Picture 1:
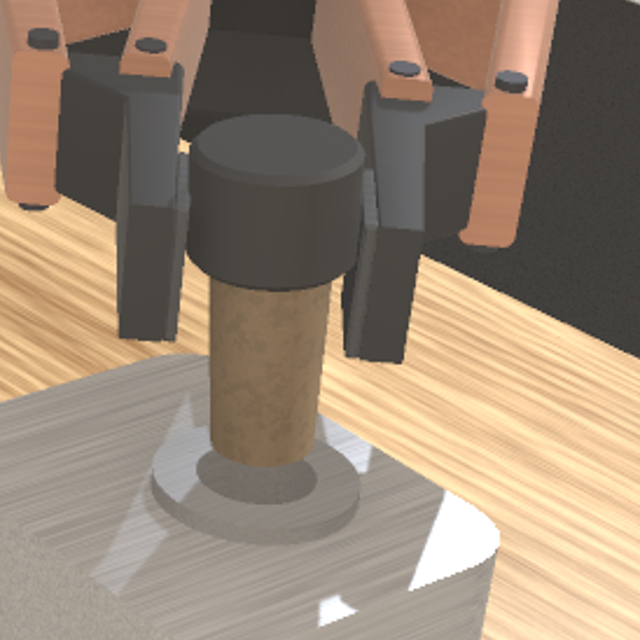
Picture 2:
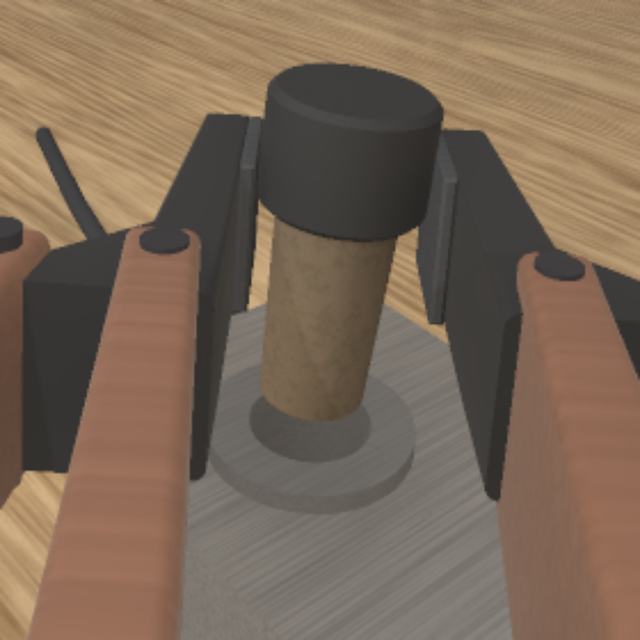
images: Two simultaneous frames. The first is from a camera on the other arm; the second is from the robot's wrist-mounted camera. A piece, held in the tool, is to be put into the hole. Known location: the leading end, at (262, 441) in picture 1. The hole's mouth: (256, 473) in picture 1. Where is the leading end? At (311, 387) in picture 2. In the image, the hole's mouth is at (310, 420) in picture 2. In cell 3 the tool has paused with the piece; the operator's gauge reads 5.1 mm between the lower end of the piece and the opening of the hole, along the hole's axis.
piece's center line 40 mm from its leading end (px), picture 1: (276, 163)
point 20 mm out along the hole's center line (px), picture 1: (273, 342)
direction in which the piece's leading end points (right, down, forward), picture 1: [-0.01, 0.84, 0.55]
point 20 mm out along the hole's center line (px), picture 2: (320, 288)
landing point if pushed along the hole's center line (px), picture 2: (308, 420)
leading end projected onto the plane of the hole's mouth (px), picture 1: (258, 474)
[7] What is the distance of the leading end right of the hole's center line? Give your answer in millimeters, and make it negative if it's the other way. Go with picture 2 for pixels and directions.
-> 0
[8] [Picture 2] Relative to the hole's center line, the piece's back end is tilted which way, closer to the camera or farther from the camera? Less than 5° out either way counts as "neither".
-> neither
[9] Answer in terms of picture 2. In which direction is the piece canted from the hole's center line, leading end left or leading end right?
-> left
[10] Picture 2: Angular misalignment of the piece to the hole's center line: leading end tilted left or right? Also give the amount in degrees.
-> left, 4°
